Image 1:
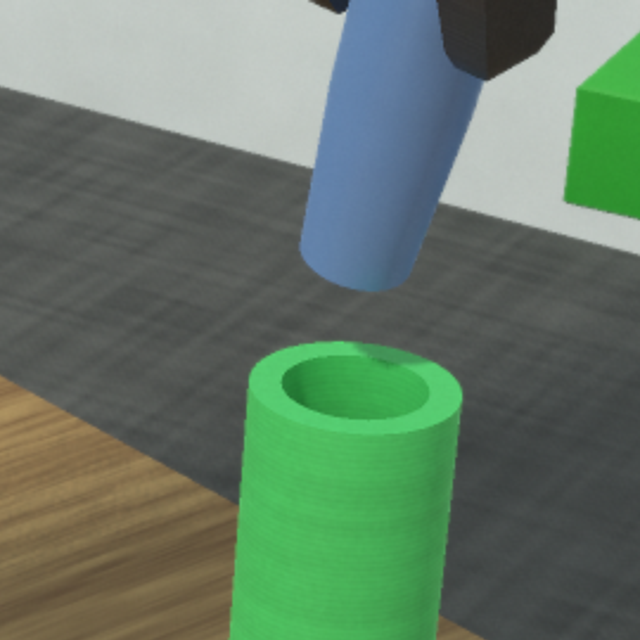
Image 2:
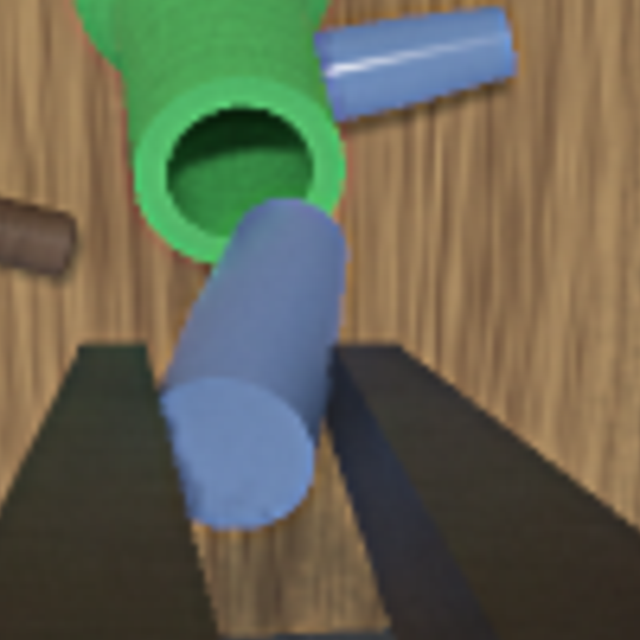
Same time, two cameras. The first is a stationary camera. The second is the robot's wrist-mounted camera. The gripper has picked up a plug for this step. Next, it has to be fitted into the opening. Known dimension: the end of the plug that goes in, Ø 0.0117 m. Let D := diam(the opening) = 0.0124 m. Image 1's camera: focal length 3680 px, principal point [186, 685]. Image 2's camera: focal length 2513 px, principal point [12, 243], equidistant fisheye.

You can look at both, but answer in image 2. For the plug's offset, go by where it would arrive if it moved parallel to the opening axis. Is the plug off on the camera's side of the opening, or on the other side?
the other side
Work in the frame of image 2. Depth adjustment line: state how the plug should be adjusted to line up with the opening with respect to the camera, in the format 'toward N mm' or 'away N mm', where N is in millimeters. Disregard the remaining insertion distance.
toward 2.4 mm
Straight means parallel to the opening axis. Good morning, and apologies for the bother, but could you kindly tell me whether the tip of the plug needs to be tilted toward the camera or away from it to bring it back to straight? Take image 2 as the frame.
Toward
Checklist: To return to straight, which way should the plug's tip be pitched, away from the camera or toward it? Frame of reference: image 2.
The tip should be pitched 4° toward the camera.
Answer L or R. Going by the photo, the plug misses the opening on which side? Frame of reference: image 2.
R
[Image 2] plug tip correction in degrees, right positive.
-13
